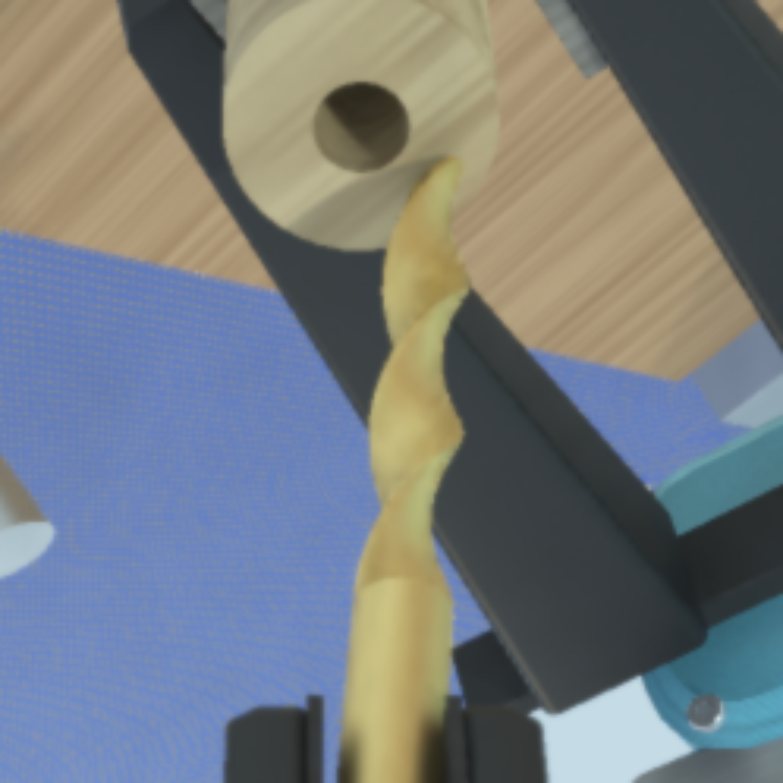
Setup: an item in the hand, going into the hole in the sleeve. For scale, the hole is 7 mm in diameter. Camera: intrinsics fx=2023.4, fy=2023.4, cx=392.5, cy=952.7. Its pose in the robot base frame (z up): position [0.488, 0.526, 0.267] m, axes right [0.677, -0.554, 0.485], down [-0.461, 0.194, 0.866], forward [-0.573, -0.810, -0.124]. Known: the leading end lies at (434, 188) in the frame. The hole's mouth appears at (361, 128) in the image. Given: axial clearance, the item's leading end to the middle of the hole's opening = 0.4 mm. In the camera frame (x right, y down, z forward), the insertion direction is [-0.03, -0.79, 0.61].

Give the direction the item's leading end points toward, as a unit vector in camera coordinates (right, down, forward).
[0.06, -0.82, 0.57]
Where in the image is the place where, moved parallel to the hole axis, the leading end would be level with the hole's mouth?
(433, 185)
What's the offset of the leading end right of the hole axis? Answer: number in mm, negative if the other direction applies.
5.1
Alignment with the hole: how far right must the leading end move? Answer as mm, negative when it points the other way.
-5.1
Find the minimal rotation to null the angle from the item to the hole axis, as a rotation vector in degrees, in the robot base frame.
[2, 4, -3]
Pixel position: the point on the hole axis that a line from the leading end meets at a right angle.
(361, 131)
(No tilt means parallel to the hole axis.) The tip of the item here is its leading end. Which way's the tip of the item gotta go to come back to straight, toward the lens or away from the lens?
Away
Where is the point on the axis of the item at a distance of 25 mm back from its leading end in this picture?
(417, 415)
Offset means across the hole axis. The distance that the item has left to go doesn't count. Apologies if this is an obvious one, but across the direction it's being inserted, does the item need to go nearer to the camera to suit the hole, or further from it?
nearer
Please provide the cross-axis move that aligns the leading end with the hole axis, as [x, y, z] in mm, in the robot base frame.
[-0.2, 5.5, -4.4]
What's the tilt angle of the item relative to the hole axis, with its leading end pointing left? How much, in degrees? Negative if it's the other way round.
-5
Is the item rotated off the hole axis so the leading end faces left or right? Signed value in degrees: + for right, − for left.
5
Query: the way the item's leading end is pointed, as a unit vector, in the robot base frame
[0.09, -0.65, -0.75]
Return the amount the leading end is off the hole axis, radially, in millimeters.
7.0
